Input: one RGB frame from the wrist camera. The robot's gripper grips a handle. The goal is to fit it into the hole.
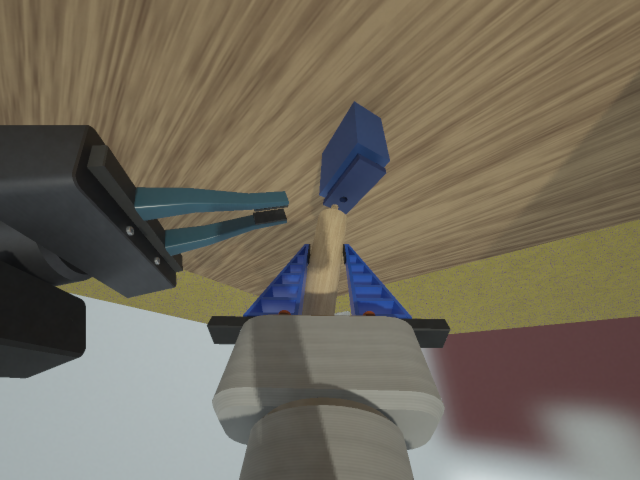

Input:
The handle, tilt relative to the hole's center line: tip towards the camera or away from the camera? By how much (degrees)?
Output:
Away, 1°
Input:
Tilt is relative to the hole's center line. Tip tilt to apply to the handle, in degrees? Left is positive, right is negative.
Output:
+7°
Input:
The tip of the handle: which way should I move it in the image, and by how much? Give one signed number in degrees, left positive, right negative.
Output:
7°
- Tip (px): [334, 206]
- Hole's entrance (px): [343, 199]
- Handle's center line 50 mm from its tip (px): [325, 258]
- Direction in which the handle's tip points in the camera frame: [0.16, -0.81, 0.56]
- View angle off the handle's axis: 47°
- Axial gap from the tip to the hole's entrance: 6.9 mm
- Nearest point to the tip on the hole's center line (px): [343, 205]
